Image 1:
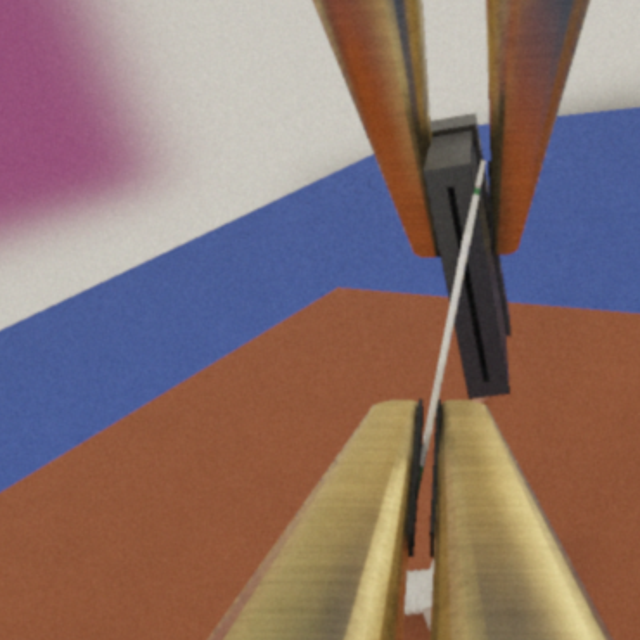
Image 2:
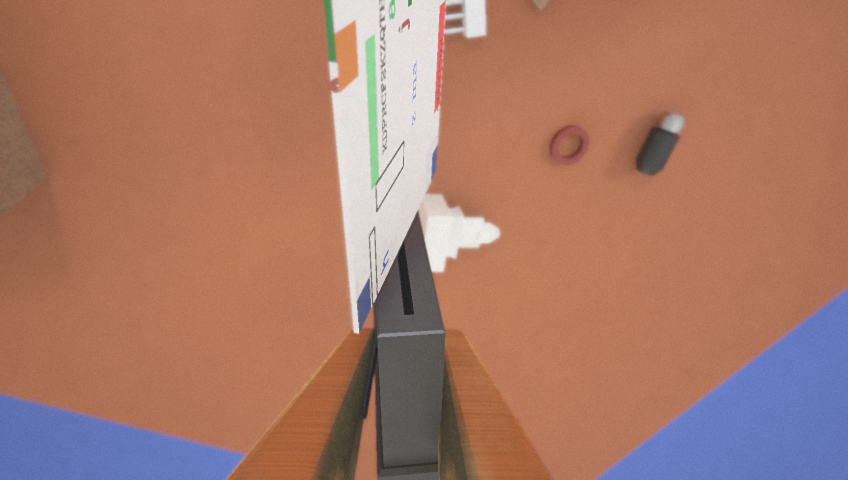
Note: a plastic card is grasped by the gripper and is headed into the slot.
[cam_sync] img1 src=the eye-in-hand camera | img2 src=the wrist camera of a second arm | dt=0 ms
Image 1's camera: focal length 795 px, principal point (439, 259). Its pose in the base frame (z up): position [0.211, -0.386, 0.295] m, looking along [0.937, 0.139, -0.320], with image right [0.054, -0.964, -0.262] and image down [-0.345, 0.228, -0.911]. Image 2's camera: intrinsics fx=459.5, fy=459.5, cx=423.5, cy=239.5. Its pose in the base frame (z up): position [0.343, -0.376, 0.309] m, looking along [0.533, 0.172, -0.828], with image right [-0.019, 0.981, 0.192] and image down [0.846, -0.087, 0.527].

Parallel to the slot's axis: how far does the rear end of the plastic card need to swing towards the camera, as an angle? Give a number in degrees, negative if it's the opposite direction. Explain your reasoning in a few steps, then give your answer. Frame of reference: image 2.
If it were straight, the plastic card would be seen about 60° from end-on
It's seen about 52° from end-on
Its rear end leans 60 - 52 = 8° nearer to the camera, so its tip points further from the camera
Answer: -8

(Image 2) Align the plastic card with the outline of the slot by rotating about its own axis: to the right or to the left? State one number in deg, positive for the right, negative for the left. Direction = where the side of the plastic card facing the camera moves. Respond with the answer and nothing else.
21

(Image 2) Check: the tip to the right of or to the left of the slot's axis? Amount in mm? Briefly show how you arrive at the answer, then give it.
Tip at (403, 235), slot at (399, 236)
Gap along the axis ≈ 4.8 mm
Pushed straight in, it lands at (404, 254)
Its miss has a component of 4.5 px to the right
Scale that way ≈ 4.57 px/mm
Offset = 4.5 / 4.57 = 1.0 mm
Answer: right, 1.0 mm

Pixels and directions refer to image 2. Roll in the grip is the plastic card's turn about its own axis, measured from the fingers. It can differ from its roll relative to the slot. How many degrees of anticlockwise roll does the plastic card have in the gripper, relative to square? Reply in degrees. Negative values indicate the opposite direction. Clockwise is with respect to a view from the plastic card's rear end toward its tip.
-12

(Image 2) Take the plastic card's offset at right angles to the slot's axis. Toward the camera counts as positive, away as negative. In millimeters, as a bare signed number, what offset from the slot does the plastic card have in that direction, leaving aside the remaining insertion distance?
7.7

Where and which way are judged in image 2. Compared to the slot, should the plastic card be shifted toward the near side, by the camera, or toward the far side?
Toward the far side, 7.7 mm.
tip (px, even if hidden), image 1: (461, 268)
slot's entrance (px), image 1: (469, 289)
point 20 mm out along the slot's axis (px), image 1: (468, 324)
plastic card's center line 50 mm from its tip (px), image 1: (447, 336)
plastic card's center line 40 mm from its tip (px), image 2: (405, 28)
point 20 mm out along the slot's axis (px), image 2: (397, 151)
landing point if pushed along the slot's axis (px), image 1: (462, 261)
